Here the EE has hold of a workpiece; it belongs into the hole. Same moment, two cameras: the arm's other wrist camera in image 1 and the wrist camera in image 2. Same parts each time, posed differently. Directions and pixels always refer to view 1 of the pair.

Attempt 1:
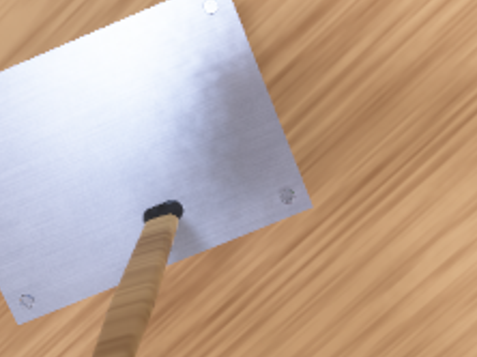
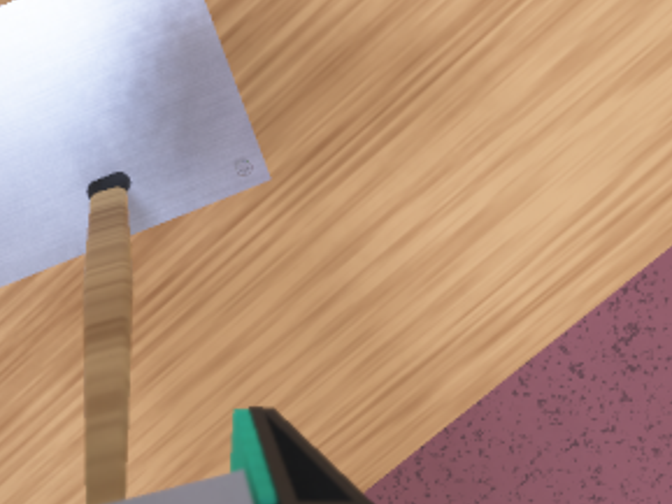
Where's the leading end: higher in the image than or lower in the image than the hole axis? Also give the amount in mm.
Lower, 1 mm
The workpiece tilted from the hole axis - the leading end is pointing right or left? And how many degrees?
0°
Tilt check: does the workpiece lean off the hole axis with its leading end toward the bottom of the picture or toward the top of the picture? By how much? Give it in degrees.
Up, 4°
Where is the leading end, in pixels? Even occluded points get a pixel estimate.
(162, 220)
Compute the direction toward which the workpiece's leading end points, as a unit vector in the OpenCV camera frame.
[-0.01, -0.28, 0.96]

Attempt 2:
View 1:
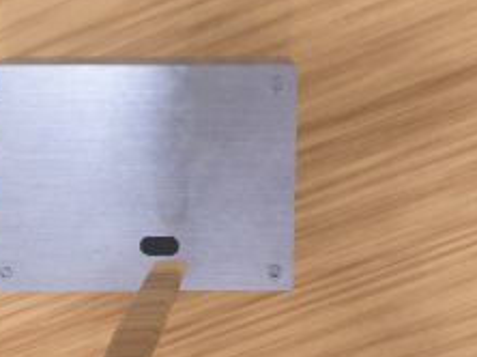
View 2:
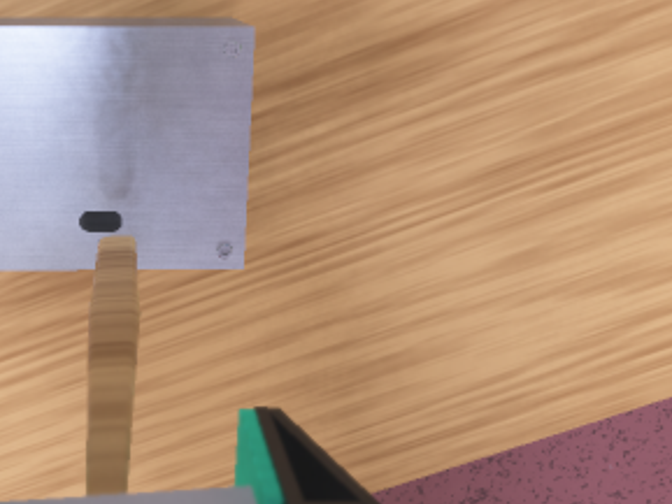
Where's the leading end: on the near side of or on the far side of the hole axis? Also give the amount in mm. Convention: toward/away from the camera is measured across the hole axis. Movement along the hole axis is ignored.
0 mm
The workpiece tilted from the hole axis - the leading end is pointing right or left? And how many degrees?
Right, 3°
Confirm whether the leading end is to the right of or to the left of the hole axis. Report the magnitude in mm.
Right, 5 mm
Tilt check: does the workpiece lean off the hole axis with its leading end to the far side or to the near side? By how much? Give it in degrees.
Far side, 5°
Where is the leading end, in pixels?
(171, 263)
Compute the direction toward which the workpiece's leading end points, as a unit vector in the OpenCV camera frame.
[0.01, -0.17, 0.98]

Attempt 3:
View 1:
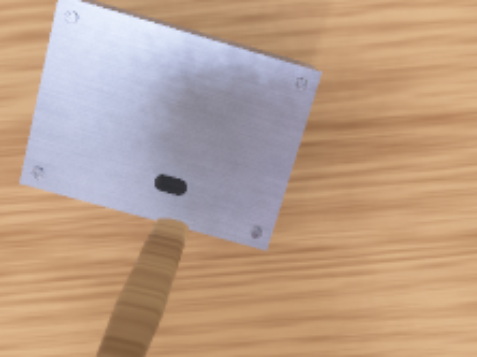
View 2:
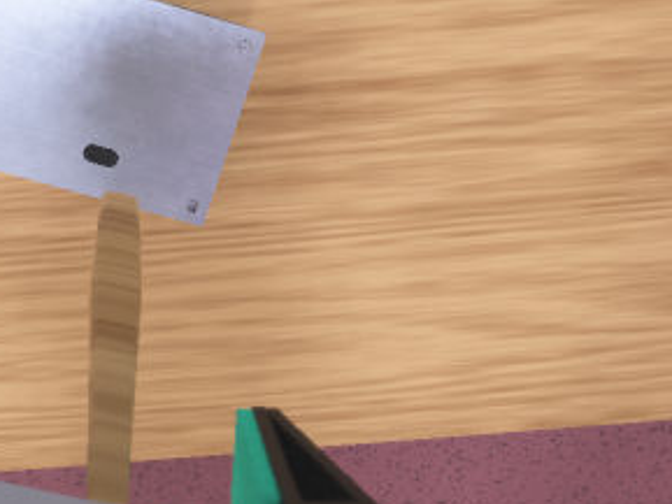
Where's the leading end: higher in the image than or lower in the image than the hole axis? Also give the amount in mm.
Higher, 2 mm
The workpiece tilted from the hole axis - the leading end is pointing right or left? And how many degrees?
Right, 1°
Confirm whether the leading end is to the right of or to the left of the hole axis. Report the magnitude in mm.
Right, 6 mm
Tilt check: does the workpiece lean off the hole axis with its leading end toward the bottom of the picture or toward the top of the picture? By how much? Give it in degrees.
0°
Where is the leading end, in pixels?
(173, 223)
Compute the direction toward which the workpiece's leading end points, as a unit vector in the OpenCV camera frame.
[0.02, -0.27, 0.96]
